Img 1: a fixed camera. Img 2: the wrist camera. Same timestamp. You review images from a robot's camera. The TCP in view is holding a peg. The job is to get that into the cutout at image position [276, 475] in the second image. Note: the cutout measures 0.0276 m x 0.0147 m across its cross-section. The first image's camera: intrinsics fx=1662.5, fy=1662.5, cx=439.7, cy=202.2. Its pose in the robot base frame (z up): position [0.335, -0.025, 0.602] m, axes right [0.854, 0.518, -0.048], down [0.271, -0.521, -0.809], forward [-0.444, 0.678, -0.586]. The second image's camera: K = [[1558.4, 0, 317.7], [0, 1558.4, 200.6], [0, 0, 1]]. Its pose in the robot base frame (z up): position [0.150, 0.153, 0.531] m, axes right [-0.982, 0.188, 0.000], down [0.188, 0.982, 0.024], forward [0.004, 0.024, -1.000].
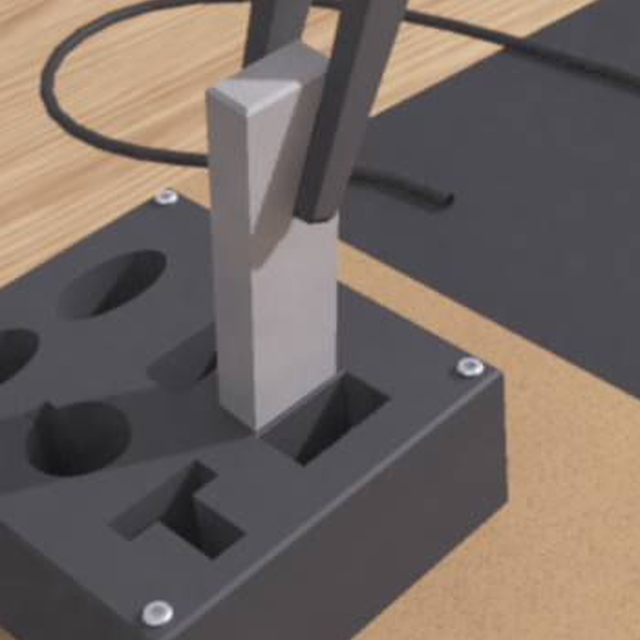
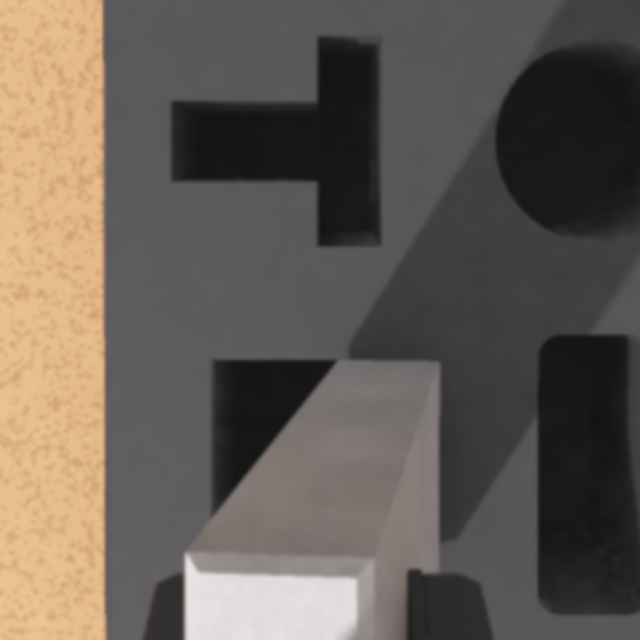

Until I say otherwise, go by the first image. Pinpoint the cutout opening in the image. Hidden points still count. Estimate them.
x=324, y=417
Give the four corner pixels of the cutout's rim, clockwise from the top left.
x=257, y=435, x=344, y=371, x=390, y=398, x=303, y=466
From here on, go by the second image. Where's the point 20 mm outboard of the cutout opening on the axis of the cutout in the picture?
x=271, y=512
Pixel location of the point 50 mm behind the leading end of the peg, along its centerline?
x=344, y=581
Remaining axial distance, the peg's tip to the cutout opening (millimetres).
0.9 mm
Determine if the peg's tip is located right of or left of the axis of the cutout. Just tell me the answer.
Right
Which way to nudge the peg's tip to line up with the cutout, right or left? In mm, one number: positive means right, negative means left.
-13.4
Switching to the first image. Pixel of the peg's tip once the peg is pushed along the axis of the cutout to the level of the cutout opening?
x=278, y=394
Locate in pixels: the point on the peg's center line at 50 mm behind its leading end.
x=275, y=225
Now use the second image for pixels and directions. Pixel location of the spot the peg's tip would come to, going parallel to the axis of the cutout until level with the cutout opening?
x=389, y=462
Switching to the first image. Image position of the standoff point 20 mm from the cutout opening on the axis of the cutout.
x=316, y=349
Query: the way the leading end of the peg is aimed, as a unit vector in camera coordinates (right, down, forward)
[-0.05, 0.76, 0.64]
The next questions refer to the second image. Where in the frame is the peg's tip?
x=389, y=463
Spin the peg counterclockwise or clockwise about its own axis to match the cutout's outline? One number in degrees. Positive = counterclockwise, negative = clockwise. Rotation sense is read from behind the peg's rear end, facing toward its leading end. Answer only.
0
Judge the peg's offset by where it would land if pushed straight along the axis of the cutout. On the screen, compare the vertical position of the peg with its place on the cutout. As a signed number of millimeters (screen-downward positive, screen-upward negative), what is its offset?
-1.5 mm
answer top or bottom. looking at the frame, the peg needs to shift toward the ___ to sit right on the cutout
bottom
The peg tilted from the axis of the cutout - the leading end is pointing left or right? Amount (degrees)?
Right, 7°
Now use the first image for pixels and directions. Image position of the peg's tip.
x=278, y=391
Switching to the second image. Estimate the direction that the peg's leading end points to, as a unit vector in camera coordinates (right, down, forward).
[0.12, -0.04, 0.99]
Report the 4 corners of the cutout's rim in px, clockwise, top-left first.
x=214, y=359, x=338, y=359, x=338, y=590, x=214, y=590
